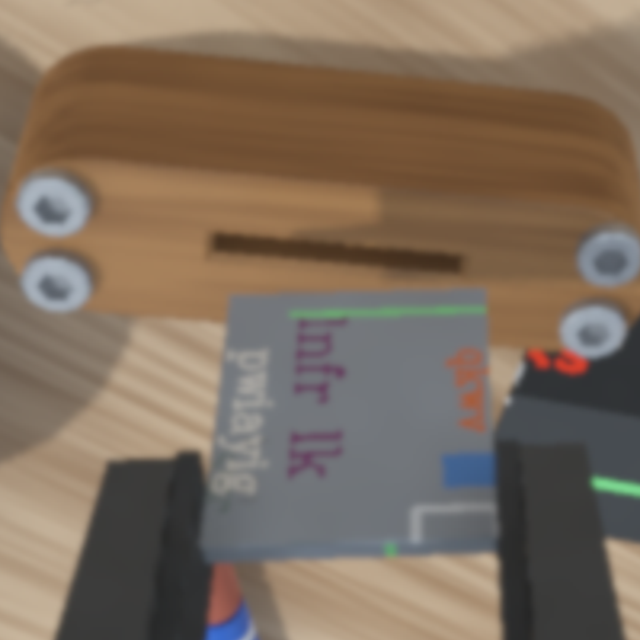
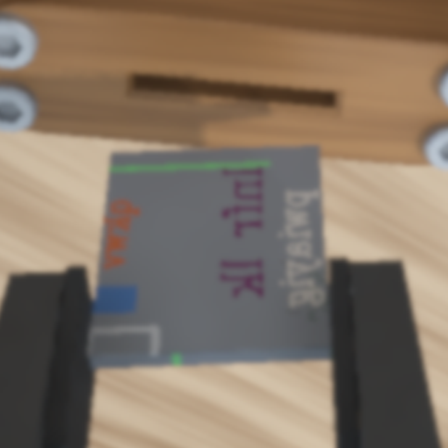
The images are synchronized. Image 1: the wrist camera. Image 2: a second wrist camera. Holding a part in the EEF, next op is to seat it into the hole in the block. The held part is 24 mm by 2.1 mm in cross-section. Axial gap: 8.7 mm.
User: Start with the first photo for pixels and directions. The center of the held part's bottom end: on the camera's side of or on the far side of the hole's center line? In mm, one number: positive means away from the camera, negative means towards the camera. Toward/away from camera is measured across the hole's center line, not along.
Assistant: -2.1

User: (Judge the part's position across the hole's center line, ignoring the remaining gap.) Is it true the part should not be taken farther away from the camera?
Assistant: No

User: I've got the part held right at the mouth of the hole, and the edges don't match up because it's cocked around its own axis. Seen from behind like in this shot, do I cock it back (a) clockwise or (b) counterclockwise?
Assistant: a

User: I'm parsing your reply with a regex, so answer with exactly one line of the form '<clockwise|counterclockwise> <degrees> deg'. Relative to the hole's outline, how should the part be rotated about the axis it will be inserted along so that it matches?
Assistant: clockwise 9 deg

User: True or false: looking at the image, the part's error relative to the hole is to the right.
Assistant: True

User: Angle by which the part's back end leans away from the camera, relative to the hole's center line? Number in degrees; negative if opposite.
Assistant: 0

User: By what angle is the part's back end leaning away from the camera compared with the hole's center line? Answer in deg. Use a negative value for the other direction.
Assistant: 0
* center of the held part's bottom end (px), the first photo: (358, 298)
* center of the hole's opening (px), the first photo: (338, 258)
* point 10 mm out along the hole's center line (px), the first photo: (334, 323)
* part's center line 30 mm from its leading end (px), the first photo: (350, 533)
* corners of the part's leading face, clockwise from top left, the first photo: (229, 293), (485, 286), (486, 303), (232, 310)
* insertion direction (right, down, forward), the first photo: [-0.05, -0.70, 0.72]
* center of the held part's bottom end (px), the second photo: (215, 154)
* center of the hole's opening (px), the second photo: (235, 94)
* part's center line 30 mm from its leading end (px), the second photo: (210, 344)
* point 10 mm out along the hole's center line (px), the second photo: (235, 148)
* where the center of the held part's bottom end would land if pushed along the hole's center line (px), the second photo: (217, 108)
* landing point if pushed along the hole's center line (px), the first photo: (360, 241)

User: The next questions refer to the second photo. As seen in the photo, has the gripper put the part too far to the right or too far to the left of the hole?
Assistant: It has put it too far to the left.

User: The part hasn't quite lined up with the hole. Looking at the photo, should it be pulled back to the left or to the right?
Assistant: It should be pulled back to the right.
